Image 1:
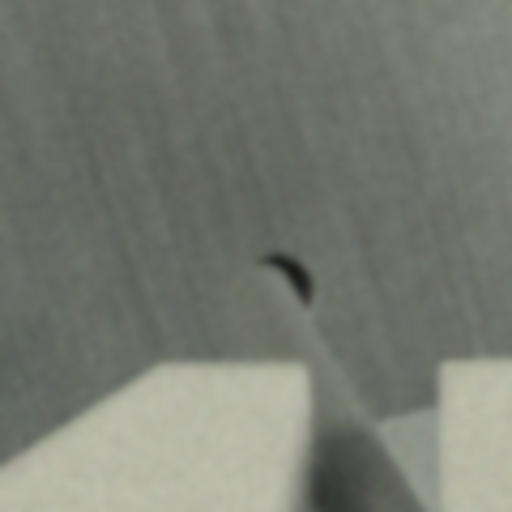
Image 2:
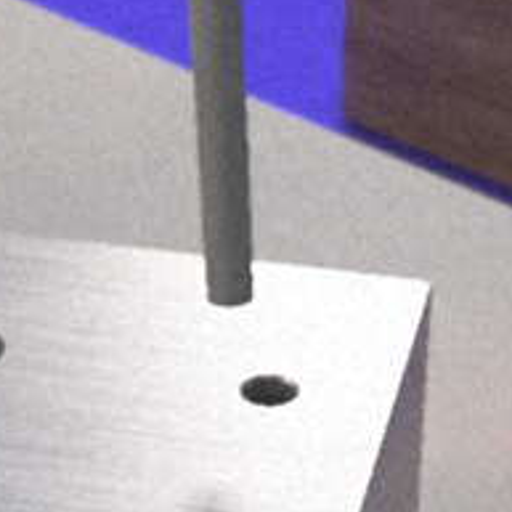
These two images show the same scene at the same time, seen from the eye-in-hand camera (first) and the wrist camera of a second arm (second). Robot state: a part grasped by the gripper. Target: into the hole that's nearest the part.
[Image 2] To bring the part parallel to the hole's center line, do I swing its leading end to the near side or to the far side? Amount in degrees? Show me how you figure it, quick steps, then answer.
If it were straight, the part would be seen about 60° from end-on
It's seen about 68° from end-on
Its tail end leans 68 - 60 = 8° to the far side, so its leading end points to the near side
Final answer: far side, 8 deg
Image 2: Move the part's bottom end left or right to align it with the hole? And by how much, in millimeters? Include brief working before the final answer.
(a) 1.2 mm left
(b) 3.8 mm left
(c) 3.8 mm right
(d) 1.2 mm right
Leading end at (230, 298), hole at (269, 390)
Gap along the axis ≈ 10.7 mm
Pushed straight in, it lands at (233, 388)
Its miss has a component of 36.8 px left
Scale that way ≈ 9.6 px/mm
Offset = 36.8 / 9.6 = 3.8 mm
Final answer: c
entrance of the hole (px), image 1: (278, 292)
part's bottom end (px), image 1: (258, 297)
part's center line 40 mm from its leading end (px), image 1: (354, 486)
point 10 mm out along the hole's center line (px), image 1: (281, 338)
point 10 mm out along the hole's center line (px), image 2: (268, 306)
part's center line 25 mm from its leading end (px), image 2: (217, 44)
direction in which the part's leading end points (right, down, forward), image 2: [-0.01, 0.85, 0.53]
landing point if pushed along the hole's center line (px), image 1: (256, 250)
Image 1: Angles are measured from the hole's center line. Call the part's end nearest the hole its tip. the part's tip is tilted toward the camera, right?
no
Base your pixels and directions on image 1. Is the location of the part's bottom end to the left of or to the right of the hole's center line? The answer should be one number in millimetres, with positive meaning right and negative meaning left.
-1.5
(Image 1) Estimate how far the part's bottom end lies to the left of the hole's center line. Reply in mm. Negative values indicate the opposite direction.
1.5
